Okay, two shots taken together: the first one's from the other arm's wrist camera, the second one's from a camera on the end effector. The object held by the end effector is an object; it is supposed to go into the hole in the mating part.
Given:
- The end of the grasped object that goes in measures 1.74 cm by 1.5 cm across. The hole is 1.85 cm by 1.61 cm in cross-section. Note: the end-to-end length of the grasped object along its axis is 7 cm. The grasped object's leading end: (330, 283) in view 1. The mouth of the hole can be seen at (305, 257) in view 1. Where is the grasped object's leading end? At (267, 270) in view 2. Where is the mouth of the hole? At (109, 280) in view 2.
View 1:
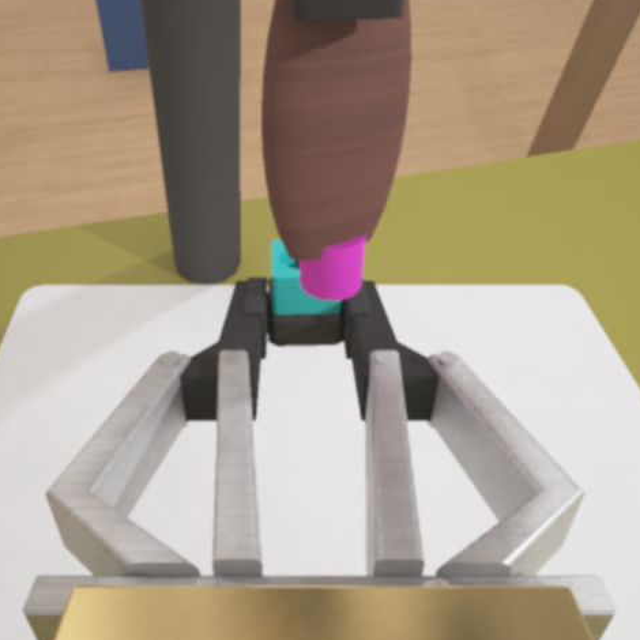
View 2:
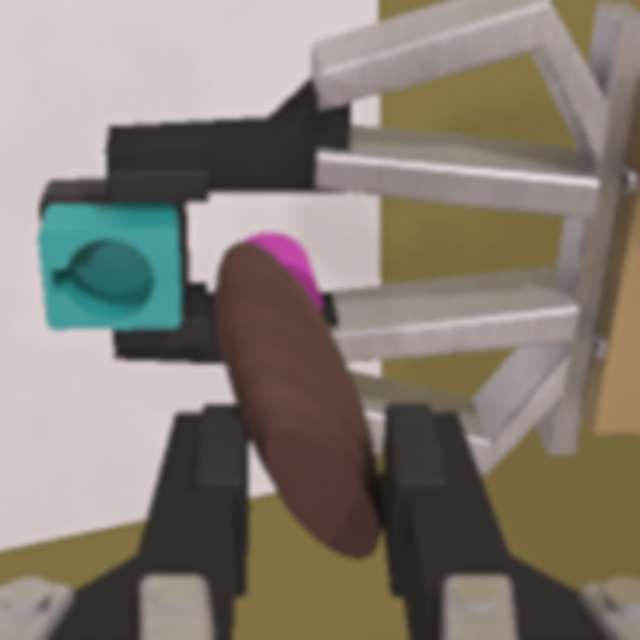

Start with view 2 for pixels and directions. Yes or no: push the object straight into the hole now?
No. Tilt the object's rear end 3.6° left, pivoting on its leading end. Twist it 31.7° clockwise, as seen from its rear end. Move the object 27.8 mm left and 6.8 mm farther from the camera. Then guide it straight in.
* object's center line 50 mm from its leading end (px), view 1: (341, 67)
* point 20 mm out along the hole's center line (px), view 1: (305, 193)
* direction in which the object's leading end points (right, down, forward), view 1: [0.00, 0.84, 0.54]
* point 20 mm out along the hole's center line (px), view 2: (101, 330)
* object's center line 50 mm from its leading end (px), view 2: (303, 416)
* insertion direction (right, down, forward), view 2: [-0.04, -0.50, 0.87]
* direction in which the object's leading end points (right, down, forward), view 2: [-0.10, -0.49, 0.87]
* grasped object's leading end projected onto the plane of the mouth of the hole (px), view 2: (266, 254)
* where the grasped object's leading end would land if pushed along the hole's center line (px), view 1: (329, 307)
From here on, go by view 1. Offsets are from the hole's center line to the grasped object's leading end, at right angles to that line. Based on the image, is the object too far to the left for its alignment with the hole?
No
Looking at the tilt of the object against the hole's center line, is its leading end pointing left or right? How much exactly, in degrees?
left, 0.5°
